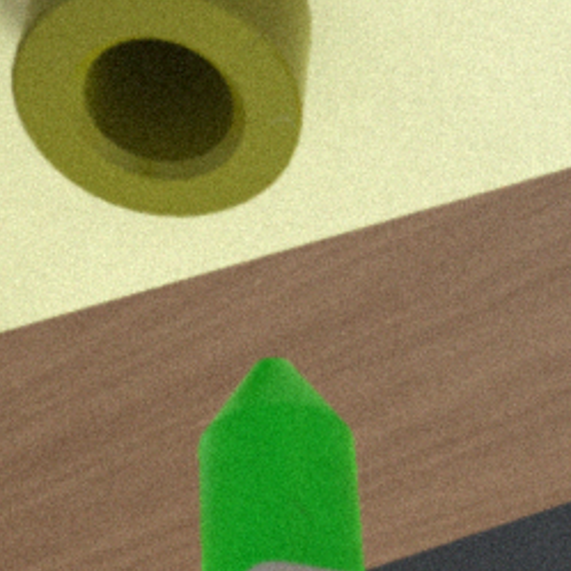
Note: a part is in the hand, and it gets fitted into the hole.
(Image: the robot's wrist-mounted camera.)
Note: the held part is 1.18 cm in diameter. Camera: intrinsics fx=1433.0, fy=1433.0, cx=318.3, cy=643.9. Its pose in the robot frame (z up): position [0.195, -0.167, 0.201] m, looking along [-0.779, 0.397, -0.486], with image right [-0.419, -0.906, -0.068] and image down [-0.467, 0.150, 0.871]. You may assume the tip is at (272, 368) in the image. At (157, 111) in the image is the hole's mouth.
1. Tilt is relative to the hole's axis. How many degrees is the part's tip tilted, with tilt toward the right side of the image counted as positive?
-8°
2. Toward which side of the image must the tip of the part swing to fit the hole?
Right
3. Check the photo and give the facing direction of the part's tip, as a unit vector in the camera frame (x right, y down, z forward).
[-0.06, -0.91, 0.41]
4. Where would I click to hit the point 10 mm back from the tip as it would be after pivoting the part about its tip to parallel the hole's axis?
(261, 473)
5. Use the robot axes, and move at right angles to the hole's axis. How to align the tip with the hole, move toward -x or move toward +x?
+x
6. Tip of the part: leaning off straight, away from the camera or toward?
Toward
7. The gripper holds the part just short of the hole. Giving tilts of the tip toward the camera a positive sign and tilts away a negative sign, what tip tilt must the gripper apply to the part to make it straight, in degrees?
-4°
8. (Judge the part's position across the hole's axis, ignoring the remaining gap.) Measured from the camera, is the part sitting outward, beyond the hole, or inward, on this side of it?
Inward
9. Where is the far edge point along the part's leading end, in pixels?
(269, 380)
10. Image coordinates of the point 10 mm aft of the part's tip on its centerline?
(278, 479)
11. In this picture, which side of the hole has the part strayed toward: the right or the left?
It has strayed toward the right.
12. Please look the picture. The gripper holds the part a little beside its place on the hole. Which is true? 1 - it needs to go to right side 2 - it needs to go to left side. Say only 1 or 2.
2
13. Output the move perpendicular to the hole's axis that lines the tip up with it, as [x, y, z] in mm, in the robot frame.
[4.6, 12.0, 0.0]
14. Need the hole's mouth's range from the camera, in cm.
13.7 cm
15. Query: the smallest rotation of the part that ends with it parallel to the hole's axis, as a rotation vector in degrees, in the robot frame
[-4, 8, 0]
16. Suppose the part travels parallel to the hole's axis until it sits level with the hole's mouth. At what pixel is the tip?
(300, 110)
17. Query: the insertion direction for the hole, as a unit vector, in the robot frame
[0.00, 0.00, -1.00]
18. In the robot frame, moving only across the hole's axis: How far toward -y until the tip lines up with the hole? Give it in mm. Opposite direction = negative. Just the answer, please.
-12.0
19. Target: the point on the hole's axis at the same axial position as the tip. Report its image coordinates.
(111, 367)
